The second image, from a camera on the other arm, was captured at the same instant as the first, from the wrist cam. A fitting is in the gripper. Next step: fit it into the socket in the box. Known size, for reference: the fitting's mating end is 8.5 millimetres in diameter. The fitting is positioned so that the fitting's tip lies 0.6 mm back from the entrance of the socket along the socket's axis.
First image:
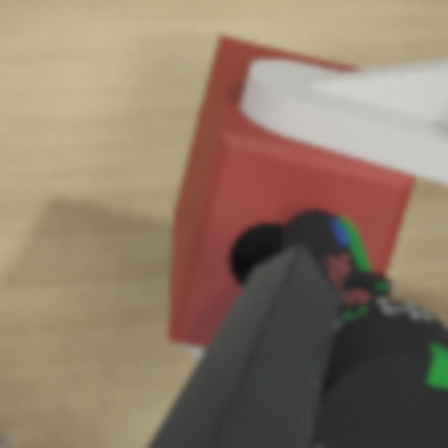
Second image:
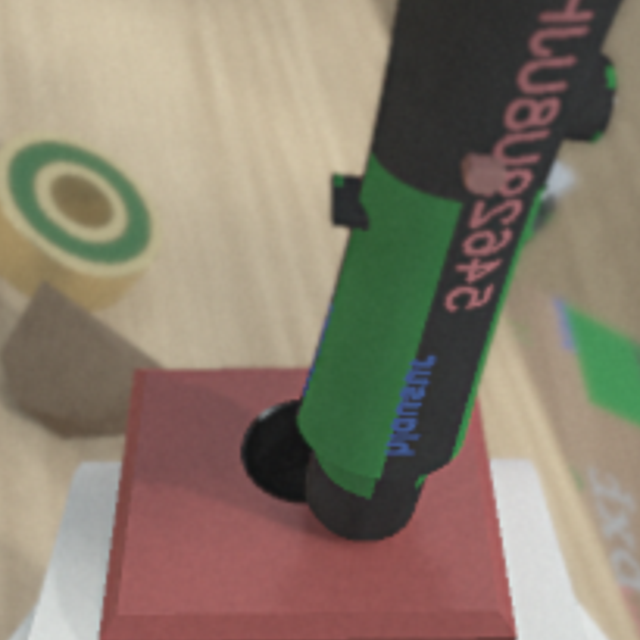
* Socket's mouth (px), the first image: [269, 259]
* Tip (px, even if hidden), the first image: [314, 241]
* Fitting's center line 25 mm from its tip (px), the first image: [339, 299]
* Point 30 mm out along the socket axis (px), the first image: [280, 367]
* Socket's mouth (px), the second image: [305, 449]
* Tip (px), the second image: [359, 495]
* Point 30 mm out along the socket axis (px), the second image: [305, 145]
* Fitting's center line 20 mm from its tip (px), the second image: [412, 315]
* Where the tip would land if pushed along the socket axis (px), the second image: [359, 500]
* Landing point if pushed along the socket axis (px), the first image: [313, 239]

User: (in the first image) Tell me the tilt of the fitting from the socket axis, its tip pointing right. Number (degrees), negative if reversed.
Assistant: -3.7

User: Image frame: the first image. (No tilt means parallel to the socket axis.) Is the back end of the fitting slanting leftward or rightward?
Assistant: It slants rightward.

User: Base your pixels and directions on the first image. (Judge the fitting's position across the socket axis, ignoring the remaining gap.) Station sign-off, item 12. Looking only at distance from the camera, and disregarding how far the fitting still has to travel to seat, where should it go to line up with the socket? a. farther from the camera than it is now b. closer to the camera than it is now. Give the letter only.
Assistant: a

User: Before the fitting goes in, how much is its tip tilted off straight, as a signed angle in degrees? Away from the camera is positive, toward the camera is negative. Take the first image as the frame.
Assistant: +6.8°

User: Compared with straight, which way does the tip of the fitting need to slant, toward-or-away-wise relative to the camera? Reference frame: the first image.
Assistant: Toward the camera

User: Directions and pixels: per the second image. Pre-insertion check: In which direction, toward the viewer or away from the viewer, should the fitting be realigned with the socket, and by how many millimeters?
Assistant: Away from the viewer, 4.6 mm

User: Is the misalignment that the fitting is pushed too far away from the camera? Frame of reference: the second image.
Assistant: No
